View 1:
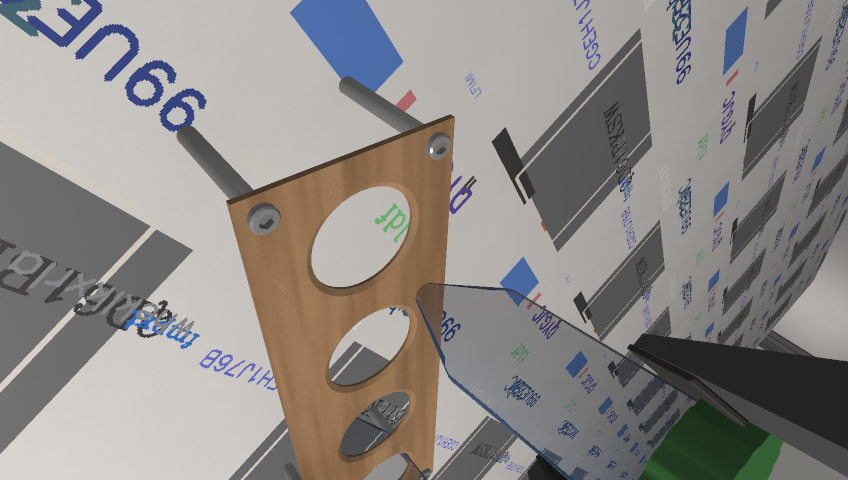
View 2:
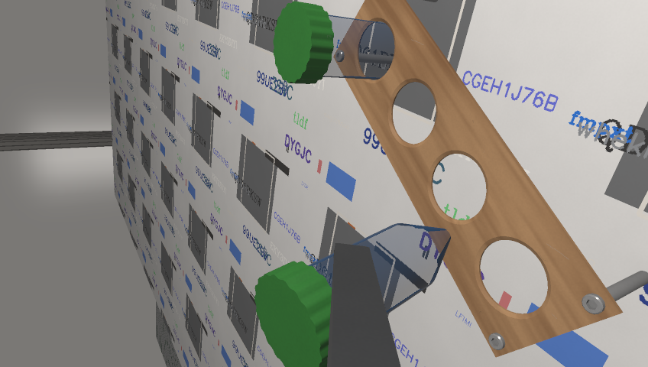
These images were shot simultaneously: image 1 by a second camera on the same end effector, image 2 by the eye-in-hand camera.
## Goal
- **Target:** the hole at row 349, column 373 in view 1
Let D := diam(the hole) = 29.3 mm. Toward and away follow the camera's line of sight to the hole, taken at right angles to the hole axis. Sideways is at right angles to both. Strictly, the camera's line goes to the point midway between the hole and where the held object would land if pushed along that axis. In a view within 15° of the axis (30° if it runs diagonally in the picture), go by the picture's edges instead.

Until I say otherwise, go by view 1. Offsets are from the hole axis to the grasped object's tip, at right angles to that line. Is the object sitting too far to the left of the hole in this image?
No

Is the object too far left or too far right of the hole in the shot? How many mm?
Right, 21.9 mm

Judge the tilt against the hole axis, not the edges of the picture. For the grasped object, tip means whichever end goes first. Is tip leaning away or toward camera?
away

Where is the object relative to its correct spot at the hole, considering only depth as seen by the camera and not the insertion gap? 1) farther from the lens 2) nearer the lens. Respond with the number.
2

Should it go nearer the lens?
No

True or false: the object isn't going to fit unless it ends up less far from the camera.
False
